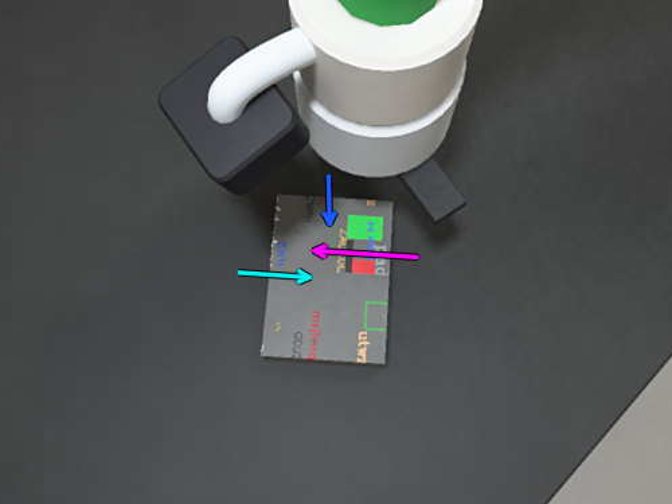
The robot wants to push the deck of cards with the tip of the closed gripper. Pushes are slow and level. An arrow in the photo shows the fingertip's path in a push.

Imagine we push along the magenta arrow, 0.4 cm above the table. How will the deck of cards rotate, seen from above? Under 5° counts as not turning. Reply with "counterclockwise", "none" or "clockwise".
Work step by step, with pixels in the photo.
The push goes from (417, 257) to (314, 250).
In the photo, it goes mostly left.
The center of mass is at (329, 280).
The push's line passes above the center of mass.
Pushing left, above the center of mass, turns it counterclockwise.
Answer: counterclockwise
